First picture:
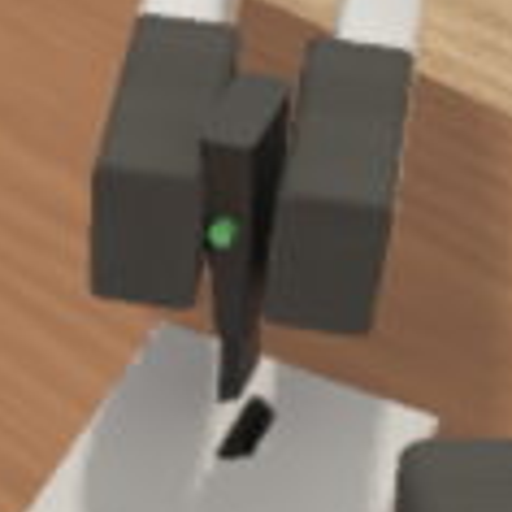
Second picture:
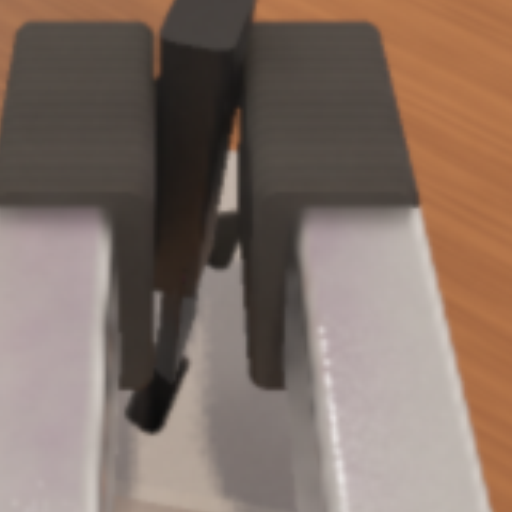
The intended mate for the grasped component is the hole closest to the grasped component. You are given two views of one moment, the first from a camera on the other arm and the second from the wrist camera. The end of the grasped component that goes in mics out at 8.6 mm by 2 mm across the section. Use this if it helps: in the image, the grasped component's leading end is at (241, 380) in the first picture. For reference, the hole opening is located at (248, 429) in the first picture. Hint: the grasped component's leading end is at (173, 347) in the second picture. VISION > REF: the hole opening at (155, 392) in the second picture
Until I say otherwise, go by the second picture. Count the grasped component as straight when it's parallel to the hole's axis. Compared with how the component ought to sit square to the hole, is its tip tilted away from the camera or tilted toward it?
Away from the camera
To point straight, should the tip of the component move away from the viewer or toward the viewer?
toward
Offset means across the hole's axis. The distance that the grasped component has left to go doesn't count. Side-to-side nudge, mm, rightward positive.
-1 mm
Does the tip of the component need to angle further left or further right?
Further right
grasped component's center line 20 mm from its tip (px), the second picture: (195, 145)
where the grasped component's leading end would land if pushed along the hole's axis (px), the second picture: (173, 400)
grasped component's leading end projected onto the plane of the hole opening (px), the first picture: (235, 419)
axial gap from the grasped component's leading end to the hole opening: 6 mm
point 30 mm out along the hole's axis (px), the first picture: (282, 197)
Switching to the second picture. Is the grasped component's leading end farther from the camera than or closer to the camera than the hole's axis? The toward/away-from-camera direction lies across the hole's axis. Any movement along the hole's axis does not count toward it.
closer
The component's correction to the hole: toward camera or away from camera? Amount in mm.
Away from camera, 1 mm.
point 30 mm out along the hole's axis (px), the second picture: (150, 81)
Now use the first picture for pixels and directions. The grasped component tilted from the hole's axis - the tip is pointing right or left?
right
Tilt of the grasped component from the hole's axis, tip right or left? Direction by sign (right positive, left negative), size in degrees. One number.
5
